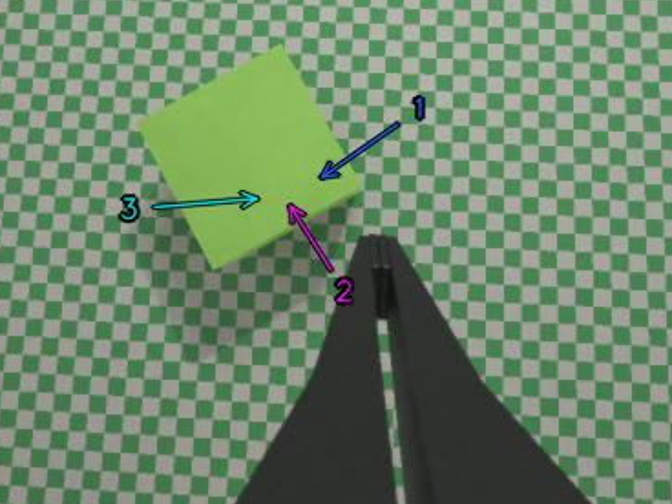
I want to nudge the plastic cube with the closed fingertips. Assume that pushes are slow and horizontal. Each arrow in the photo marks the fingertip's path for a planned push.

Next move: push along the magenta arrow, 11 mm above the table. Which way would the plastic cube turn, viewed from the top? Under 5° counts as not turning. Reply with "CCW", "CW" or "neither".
neither
